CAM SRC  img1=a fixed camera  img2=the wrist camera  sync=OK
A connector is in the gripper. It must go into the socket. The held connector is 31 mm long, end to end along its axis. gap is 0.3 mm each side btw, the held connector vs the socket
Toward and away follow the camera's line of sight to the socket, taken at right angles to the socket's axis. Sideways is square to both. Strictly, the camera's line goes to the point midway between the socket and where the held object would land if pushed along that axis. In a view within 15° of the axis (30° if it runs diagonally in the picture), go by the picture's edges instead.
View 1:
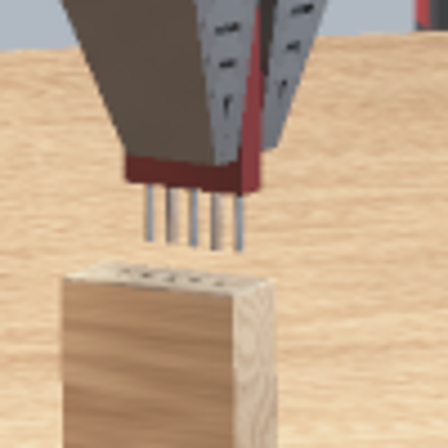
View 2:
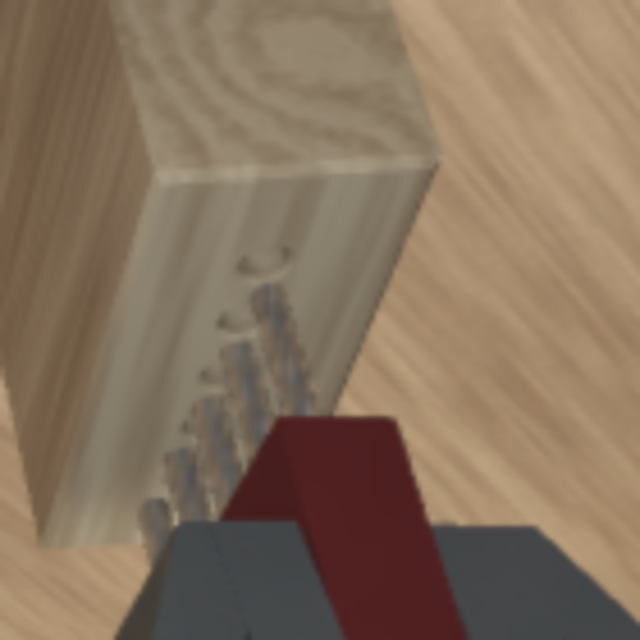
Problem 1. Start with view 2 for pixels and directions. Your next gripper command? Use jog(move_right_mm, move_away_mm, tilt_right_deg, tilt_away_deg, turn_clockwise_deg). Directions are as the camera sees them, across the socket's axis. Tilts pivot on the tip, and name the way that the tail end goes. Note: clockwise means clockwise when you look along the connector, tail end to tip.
jog(1.0, 3.3, 0, 0, -6)
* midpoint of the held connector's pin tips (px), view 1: (194, 246)
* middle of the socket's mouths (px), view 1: (167, 277)
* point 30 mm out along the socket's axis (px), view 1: (163, 44)
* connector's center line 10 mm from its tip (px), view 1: (192, 169)
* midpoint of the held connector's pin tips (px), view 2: (207, 406)
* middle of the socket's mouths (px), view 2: (225, 375)
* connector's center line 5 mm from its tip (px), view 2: (232, 501)
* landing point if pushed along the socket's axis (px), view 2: (188, 336)
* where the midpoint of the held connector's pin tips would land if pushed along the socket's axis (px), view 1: (194, 276)
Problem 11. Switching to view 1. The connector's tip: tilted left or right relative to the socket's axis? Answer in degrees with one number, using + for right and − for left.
0
